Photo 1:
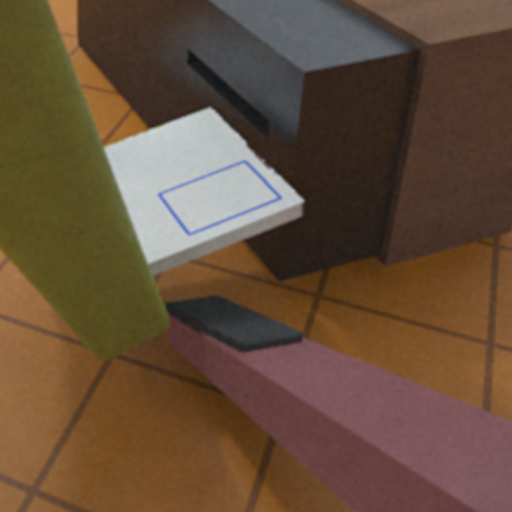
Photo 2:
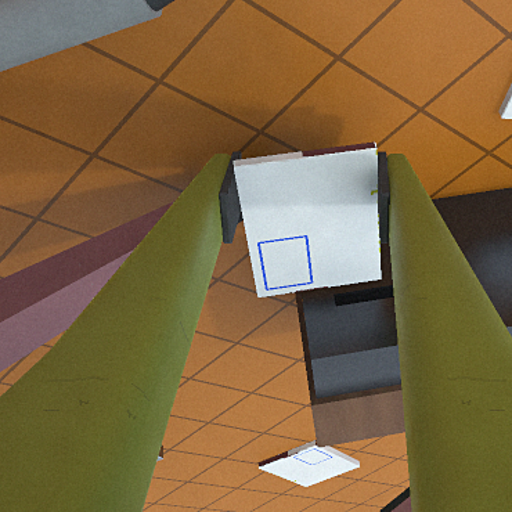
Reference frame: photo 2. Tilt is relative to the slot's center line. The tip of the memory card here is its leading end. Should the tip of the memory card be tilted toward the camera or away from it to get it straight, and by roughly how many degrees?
Away from the camera, 10°
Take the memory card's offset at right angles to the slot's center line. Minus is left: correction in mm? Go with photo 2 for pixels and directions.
15 mm
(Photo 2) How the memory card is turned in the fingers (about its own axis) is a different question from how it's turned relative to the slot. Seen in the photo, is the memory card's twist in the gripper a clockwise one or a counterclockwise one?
It's a counterclockwise twist.
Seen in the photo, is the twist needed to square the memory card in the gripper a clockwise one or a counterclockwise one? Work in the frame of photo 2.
It's a clockwise twist.
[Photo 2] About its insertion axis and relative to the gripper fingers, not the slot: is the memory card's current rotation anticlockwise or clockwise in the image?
anticlockwise
